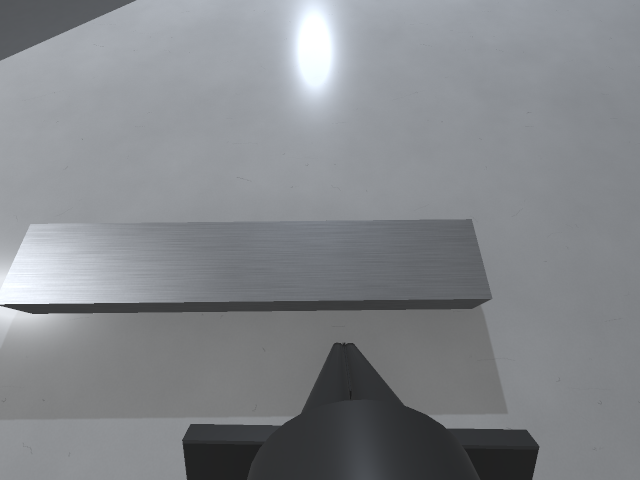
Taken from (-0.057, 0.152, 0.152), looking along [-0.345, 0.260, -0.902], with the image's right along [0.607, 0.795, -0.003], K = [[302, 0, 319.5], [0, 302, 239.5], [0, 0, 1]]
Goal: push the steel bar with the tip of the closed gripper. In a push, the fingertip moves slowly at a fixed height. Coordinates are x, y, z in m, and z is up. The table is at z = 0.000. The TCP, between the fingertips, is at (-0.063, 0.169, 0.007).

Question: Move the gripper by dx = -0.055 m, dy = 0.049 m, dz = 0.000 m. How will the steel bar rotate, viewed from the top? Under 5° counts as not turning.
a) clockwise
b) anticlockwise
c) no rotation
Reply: b

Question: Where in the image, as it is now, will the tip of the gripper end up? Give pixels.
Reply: (349, 207)

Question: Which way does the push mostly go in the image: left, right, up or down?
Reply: up
